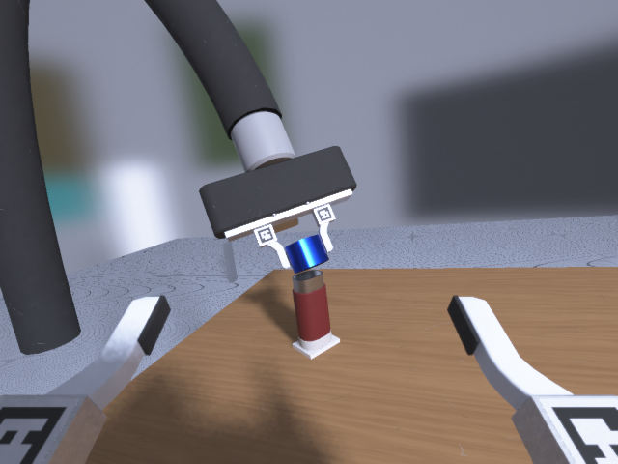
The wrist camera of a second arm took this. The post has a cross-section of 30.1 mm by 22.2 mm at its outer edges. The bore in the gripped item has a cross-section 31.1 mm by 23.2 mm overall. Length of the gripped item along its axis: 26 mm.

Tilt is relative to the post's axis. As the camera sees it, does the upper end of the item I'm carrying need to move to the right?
Yes
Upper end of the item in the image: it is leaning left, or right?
left
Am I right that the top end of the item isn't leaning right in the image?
Yes
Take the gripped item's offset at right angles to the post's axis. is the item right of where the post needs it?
yes
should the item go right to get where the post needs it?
no
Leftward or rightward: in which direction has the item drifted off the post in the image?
Rightward
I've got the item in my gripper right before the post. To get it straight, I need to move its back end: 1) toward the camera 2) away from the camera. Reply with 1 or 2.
1
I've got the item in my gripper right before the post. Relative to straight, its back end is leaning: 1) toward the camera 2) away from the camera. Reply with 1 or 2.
2
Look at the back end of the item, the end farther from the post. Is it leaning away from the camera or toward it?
Away
